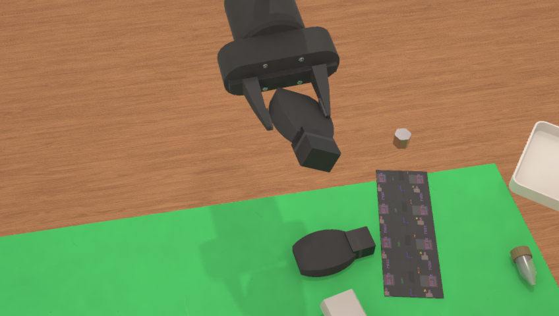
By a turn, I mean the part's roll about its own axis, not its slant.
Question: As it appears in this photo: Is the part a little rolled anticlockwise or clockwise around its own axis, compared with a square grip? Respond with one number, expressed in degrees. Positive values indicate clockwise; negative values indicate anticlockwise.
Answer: +30
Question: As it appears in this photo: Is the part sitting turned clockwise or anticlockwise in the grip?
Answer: clockwise
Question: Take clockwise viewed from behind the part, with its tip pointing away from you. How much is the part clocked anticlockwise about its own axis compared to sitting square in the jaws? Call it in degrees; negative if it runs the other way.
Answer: +30
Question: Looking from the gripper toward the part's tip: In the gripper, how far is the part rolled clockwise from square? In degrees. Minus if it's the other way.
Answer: -30
